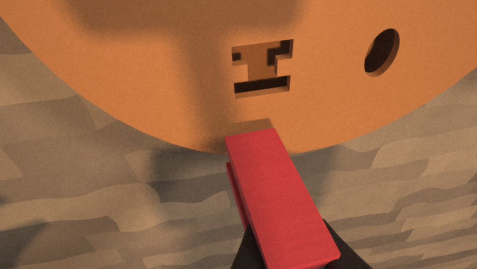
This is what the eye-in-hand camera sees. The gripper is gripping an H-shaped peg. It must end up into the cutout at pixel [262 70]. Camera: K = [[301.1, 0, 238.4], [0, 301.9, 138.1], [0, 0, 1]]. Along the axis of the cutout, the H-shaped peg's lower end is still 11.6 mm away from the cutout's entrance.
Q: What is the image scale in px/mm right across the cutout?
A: 2.7

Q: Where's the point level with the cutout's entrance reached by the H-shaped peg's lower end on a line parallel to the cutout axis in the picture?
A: (244, 131)

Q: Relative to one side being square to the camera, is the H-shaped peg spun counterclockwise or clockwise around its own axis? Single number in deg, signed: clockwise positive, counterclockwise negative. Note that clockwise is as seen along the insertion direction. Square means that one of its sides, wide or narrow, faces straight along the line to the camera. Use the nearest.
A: 16

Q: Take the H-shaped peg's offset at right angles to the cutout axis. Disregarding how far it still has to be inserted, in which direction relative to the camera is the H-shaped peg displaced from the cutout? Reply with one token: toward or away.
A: away

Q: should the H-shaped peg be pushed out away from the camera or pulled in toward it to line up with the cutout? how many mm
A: pulled in toward the camera, 25.8 mm

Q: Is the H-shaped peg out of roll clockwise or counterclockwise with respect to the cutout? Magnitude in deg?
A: clockwise, 3°

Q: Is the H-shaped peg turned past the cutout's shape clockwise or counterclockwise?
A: clockwise

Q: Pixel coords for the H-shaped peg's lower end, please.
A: (249, 150)

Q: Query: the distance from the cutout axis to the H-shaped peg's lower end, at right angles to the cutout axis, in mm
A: 29.6 mm
